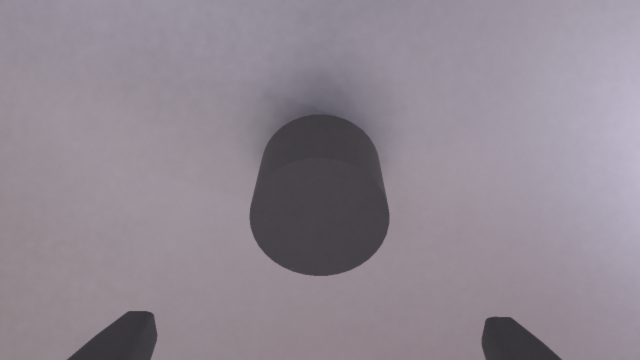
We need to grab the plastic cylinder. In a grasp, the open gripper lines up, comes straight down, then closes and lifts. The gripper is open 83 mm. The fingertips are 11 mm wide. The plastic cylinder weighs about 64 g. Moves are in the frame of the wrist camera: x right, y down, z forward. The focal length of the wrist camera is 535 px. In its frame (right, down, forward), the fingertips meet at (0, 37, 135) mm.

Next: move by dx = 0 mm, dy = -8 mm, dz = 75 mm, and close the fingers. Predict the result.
A finger catches its edge, and pushes it aside.

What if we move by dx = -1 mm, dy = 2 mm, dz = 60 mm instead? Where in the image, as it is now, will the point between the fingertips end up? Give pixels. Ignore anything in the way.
(316, 288)

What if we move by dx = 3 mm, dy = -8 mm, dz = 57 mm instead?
(326, 261)
